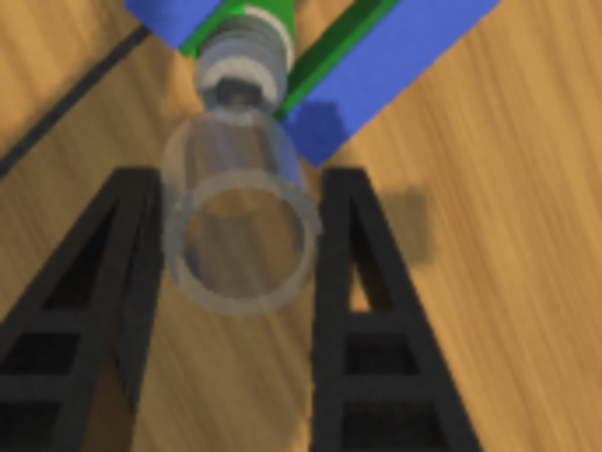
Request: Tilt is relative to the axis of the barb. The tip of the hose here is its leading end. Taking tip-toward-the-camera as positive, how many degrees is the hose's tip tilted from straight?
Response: -8.3 degrees
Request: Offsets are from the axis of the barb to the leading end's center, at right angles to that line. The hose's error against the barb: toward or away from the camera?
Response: Away
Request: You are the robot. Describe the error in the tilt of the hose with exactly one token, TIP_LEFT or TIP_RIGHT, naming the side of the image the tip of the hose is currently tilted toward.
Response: TIP_LEFT
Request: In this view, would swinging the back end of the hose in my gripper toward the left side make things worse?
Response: No
